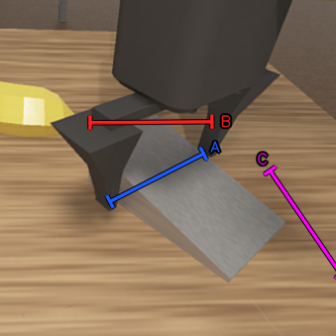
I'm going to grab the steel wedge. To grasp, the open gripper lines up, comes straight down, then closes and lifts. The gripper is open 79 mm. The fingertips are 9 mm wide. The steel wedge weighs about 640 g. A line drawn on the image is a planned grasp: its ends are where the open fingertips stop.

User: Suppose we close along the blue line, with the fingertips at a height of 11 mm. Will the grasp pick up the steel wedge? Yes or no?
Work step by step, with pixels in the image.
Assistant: Open fingertips: [109, 201] and [203, 153]
Way in: clear.
The fingers overlap it by 9 mm from their tips.
Width at the pads: 58 mm
Once gripped, the pads press on it about 5° from head-on.
Weight: about 640 g
Center of mass: [166, 179], 3 mm horizontally from the middle of where it's gripped
The pads can hold that.
Answer: Yes
